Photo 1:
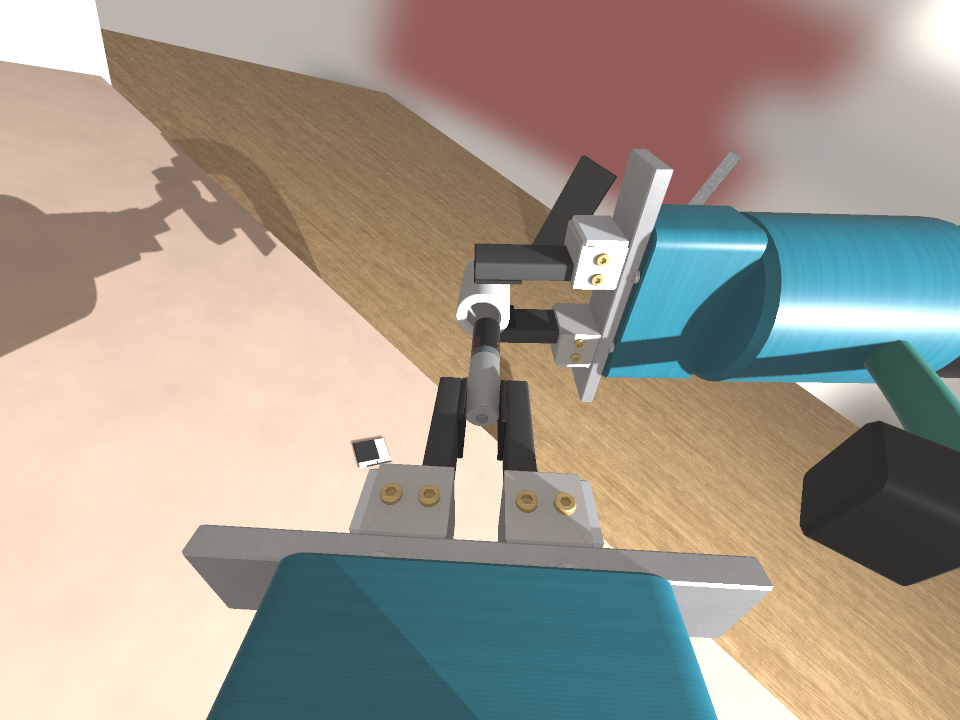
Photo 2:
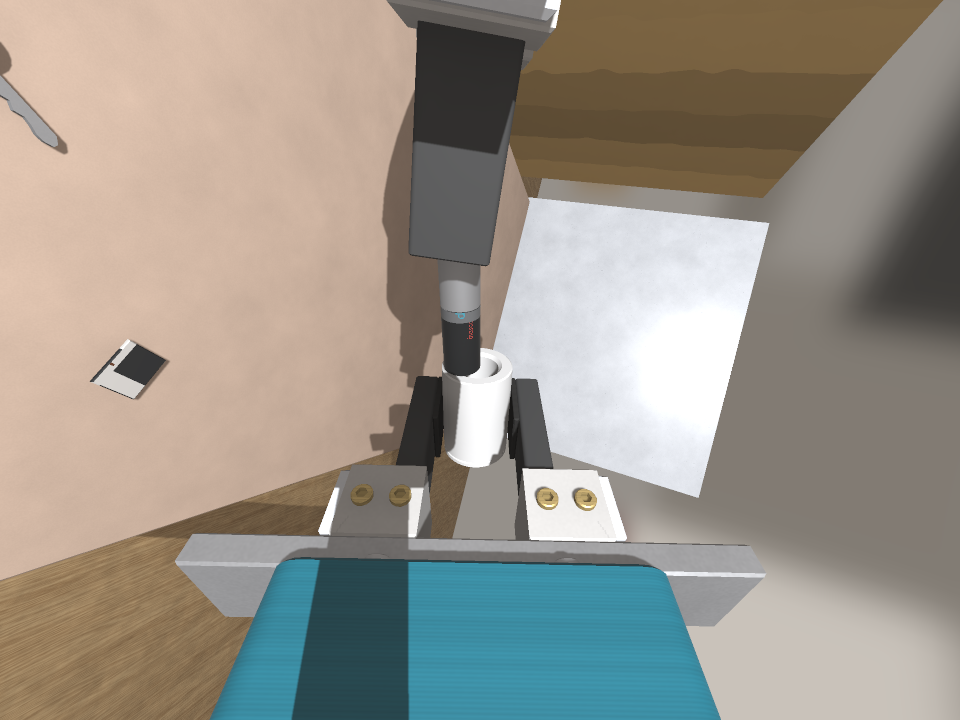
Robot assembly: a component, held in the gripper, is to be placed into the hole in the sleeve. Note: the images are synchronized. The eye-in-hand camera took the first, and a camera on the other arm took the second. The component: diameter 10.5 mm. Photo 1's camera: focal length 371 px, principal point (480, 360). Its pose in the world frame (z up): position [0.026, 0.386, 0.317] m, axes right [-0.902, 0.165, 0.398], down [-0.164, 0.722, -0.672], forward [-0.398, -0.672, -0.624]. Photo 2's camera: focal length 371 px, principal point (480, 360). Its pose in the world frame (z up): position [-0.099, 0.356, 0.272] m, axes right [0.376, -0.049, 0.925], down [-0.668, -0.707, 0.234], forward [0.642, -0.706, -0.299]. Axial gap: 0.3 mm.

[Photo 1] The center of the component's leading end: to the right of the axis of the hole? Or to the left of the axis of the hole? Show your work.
Tip at (486, 327), hole at (482, 317)
Gap along the axis ≈ 0.3 mm
Pushed straight in, it lands at (486, 326)
Its miss has a component of 5.3 px to the right
Scale that way ≈ 2.56 px/mm
Offset = 5.3 / 2.56 = 2.1 mm
Answer: Right
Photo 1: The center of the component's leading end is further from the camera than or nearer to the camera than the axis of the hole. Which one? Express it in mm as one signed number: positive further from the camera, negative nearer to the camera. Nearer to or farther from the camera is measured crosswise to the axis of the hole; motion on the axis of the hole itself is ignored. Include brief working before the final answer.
Photo 1: tip at (486, 327), hole at (482, 317)
Photo 2: tip at (462, 366), hole at (477, 364)
Let g be the gap along the axis, d the offset away from photo 1's camera, and s the offset to the right in photo 1
s ≈ 2.1 mm
In photo 1 it looks 3.6 mm out along the axis: 0.59 g + 0.81 d - 0.01 s = 3.6
In photo 2 it looks -0.7 mm out along the axis: 0.85 g + 0.02 d - 0.53 s = -0.7
Solving: g = 0.4 mm, d = 4.2 mm
Answer: +4.2
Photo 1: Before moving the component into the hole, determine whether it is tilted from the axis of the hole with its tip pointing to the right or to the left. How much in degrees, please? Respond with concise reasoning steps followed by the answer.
Tip at (486, 327)
30 mm back along its center line: (483, 383)
If it were straight, that would be at (481, 381)
The difference has a component of 2.4 px to the right
At about 2.99 px/mm, that's 2.4 / 2.99 = 0.8 mm
Its tail end leans asin(0.8 / 30) = 2° that way, so its tip points to the left
Answer: Left, 2°
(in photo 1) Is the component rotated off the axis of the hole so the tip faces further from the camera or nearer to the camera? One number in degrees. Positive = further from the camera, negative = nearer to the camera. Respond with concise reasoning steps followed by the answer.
If it were straight, the component would be seen about 38° from end-on
It's seen about 39° from end-on
Its tail end leans 39 - 38 = 1° further from the camera, so its tip points nearer to the camera
Answer: -1
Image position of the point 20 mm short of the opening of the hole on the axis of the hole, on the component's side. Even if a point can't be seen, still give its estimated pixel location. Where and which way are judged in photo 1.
(478, 351)
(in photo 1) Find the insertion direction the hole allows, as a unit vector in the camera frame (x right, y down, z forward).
[0.07, -0.67, 0.74]
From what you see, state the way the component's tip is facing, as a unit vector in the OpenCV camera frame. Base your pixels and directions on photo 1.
[0.05, -0.69, 0.72]
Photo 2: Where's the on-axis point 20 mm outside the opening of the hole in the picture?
(478, 301)
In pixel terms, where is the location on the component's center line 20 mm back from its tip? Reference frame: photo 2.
(460, 302)
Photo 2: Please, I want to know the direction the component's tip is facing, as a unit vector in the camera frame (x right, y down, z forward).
[0.00, 0.84, 0.54]
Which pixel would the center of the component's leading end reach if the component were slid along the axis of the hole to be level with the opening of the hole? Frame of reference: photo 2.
(462, 367)
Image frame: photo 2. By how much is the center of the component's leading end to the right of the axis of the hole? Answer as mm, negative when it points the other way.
-4.4
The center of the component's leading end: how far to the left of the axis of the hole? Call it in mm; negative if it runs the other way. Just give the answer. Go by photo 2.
+4.4
